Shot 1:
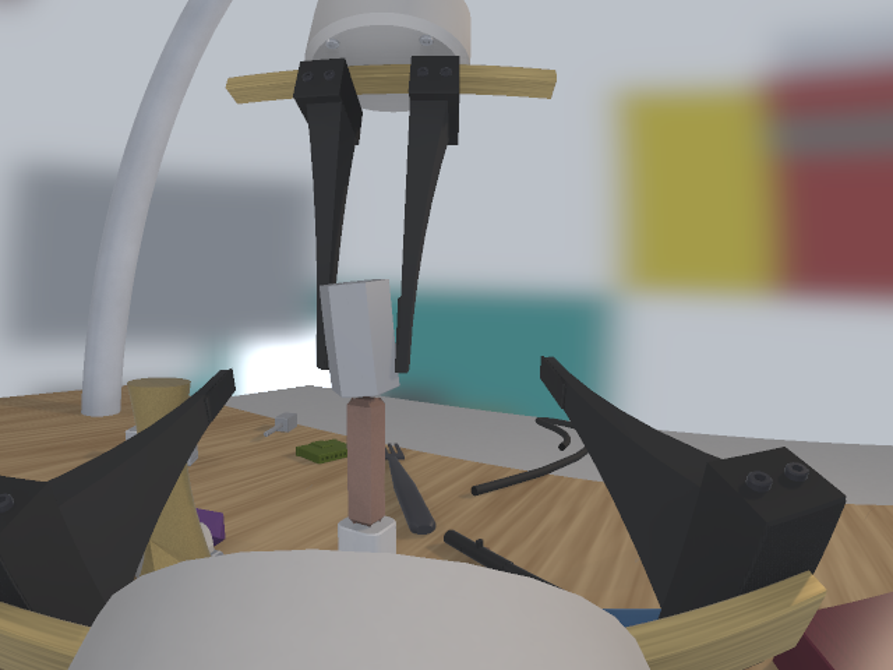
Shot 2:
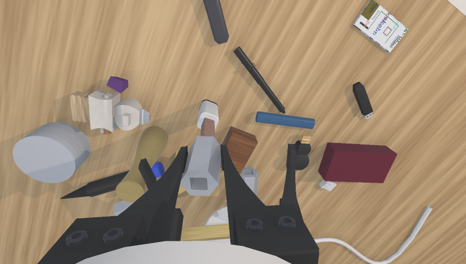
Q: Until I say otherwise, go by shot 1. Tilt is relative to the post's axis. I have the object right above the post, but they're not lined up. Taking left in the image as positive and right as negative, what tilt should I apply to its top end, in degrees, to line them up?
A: -7.5°
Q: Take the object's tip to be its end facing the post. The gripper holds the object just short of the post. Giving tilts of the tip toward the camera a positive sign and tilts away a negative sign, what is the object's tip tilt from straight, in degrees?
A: -5.3°
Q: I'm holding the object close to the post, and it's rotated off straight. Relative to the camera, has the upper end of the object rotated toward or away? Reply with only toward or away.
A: toward
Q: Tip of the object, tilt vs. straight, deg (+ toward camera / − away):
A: -5.3°
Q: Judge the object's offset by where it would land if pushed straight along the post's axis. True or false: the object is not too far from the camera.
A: False
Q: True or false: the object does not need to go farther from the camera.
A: True
